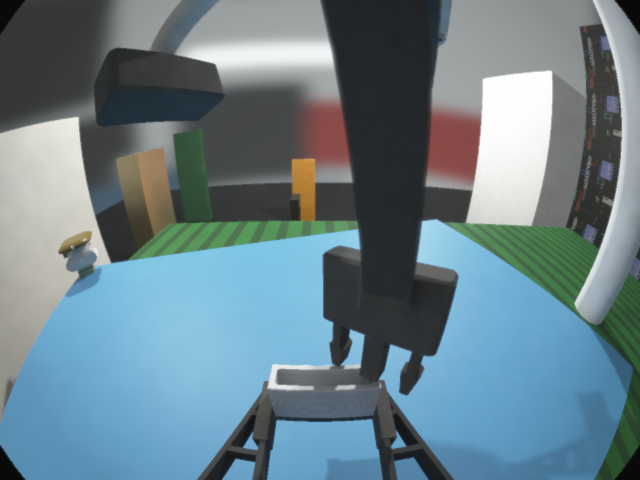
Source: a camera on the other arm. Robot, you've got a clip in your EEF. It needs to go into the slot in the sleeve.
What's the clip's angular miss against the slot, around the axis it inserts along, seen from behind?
36.5 degrees clockwise

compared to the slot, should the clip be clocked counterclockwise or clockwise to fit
counterclockwise

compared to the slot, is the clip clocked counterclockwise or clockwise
clockwise

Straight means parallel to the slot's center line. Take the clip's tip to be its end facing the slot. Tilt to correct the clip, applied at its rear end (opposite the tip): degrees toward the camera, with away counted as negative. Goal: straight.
2.6°

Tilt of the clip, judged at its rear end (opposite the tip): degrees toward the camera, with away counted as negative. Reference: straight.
-2.6°

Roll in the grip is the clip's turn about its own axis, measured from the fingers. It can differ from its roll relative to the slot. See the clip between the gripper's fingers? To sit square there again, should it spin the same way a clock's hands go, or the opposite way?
It should spin the opposite way to a clock's hands, by 13.4°.

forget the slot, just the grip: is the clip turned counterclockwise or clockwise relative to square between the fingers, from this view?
clockwise

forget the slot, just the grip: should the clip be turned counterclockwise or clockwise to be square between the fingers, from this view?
counterclockwise

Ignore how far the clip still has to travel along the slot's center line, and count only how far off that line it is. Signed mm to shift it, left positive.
16.6 mm
